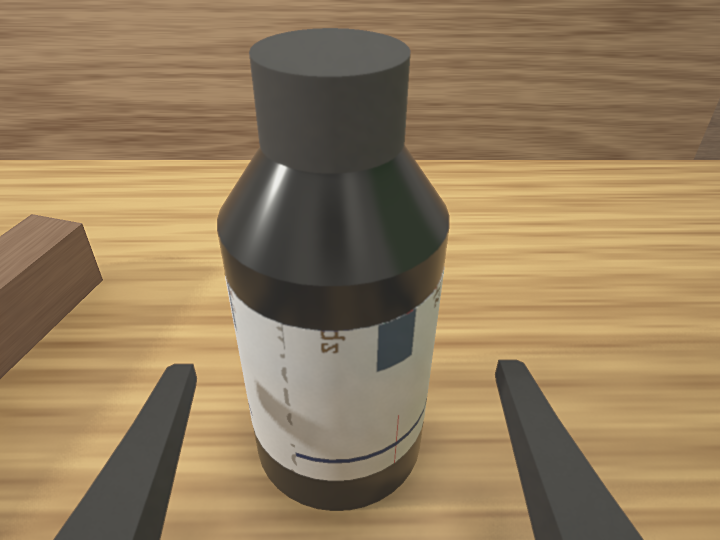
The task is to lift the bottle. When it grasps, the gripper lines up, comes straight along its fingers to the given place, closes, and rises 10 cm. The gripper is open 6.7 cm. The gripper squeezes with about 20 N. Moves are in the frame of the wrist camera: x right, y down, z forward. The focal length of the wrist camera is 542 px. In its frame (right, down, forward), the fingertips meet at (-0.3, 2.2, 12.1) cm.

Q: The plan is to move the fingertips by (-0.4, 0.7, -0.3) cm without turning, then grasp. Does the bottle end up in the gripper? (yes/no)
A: no

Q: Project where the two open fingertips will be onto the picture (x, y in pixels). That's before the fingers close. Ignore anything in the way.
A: (172, 405) and (480, 400)

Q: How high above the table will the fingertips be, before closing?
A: 4.4 cm

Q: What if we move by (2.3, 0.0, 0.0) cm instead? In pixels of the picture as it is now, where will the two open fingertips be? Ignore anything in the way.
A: (299, 372) and (599, 369)

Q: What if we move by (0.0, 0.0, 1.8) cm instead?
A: (217, 357) and (478, 354)
